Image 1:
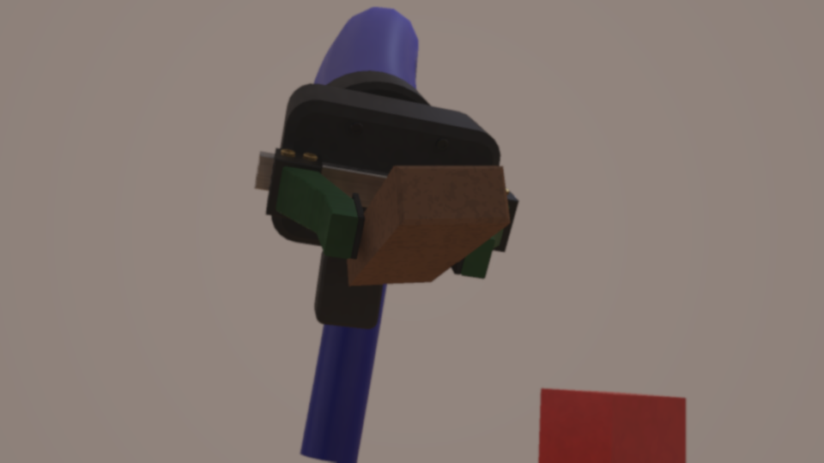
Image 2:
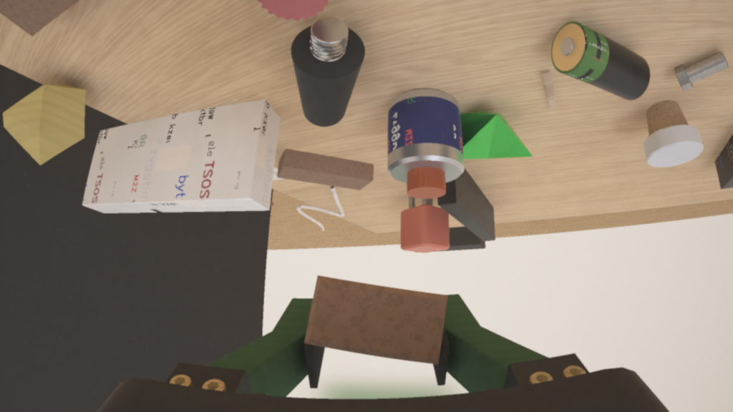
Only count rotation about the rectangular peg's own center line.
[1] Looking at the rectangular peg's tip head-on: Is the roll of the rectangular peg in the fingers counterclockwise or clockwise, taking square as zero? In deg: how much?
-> 11 degrees counterclockwise
